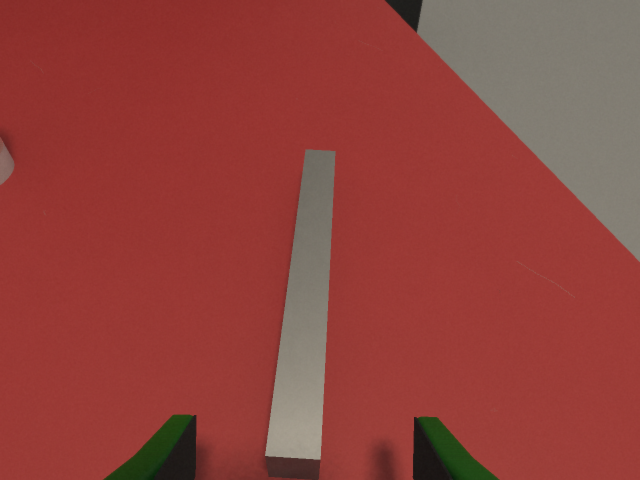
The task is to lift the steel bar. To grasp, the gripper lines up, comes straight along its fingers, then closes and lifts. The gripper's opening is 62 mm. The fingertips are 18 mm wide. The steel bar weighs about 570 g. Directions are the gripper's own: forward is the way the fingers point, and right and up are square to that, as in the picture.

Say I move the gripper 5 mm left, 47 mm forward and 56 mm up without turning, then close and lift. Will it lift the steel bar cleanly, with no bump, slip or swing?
No.
